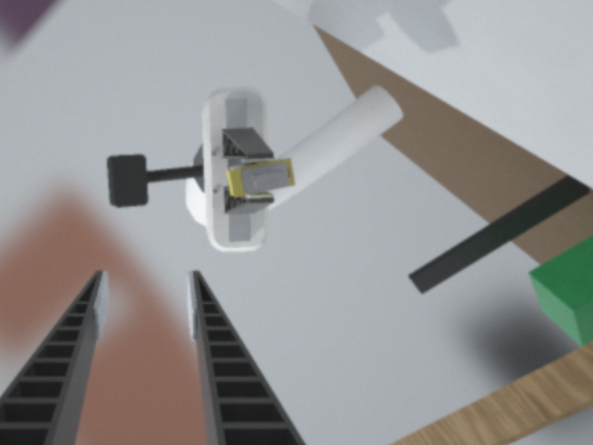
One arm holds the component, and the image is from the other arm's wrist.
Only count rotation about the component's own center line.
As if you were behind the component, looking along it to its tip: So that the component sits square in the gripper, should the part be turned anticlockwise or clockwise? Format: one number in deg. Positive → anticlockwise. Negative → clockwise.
9
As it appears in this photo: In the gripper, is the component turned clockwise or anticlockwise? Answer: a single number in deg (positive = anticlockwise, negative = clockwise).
9
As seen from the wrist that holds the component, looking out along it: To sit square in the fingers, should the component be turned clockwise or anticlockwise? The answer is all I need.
anticlockwise
